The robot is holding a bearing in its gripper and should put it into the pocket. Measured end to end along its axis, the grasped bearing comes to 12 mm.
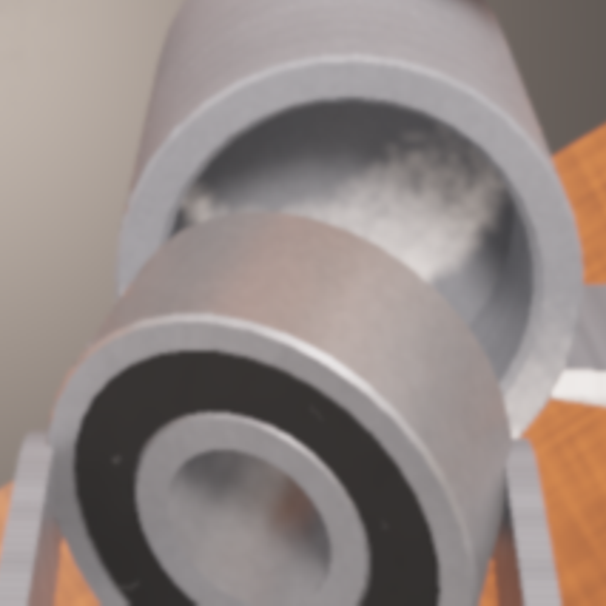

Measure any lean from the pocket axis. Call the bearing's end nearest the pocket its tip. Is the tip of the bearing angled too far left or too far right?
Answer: Too far right
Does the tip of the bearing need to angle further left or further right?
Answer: Further left
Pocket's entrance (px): (348, 286)
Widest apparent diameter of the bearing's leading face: 437 px
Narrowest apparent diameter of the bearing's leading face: 324 px
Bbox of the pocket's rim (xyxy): [164, 106, 534, 463]
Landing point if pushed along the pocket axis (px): (303, 297)
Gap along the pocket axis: 14 mm
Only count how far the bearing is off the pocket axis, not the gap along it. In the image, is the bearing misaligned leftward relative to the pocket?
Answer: Yes
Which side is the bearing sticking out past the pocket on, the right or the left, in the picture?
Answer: left
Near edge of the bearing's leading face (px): (288, 213)
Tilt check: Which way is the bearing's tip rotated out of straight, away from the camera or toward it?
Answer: The tip is rotated 6° toward the camera.
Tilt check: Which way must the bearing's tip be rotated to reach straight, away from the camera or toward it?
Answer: The tip must be rotated 6° away from the camera.
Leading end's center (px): (305, 403)
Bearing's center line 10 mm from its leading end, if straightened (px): (307, 499)
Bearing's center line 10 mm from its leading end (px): (256, 509)
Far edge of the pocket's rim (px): (357, 463)
